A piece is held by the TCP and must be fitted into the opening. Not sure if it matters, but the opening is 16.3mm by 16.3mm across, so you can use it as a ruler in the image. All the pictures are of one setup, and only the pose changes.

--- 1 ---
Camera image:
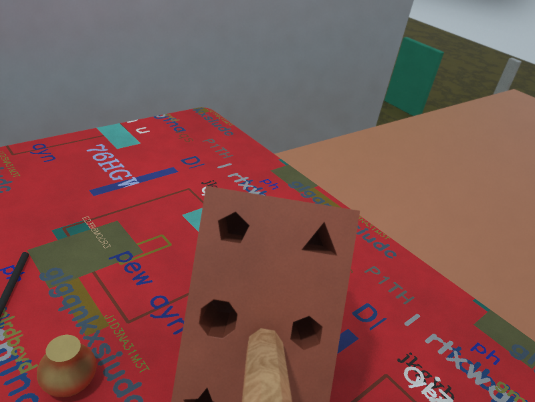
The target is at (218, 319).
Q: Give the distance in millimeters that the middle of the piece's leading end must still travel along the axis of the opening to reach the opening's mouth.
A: Unclear from nearly end-on: probably 0 to 19 mm. A look from the side would help.

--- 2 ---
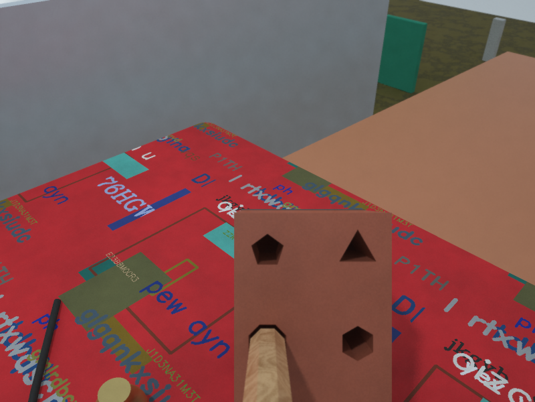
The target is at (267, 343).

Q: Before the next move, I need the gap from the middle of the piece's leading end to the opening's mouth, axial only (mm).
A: 2

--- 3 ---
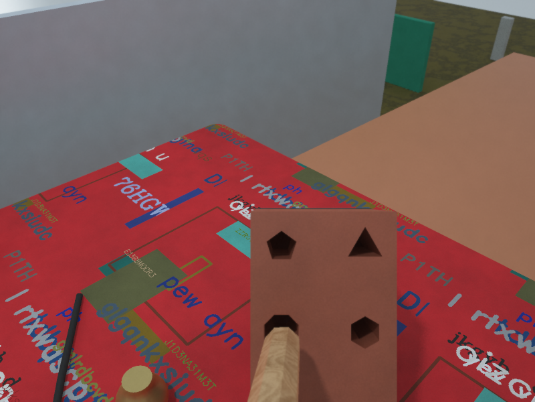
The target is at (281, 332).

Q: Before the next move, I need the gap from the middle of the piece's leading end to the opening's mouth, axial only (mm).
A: 19

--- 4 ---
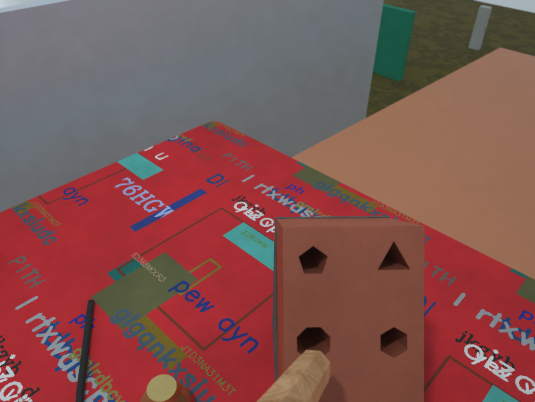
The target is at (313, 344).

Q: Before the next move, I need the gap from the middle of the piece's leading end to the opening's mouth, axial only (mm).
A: 28

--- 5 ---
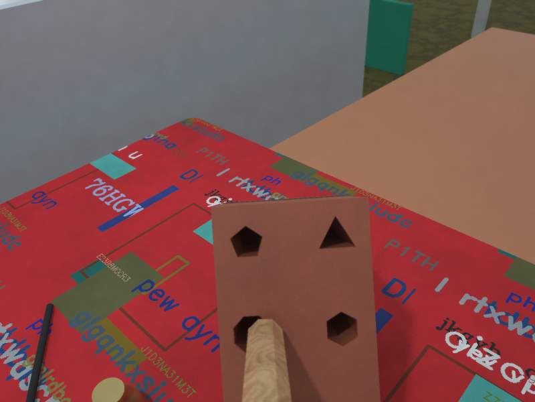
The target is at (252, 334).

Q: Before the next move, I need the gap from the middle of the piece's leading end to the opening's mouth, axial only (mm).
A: 3

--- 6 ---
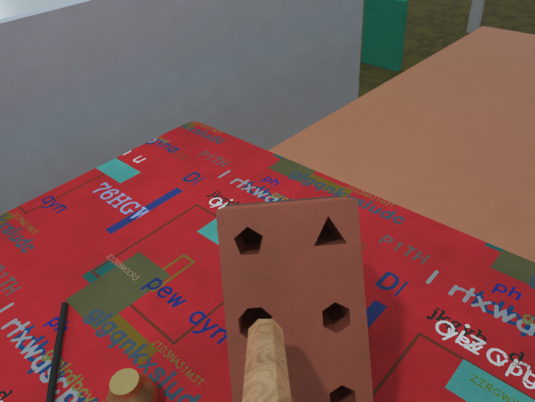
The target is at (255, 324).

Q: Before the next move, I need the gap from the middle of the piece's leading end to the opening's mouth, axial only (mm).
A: 26
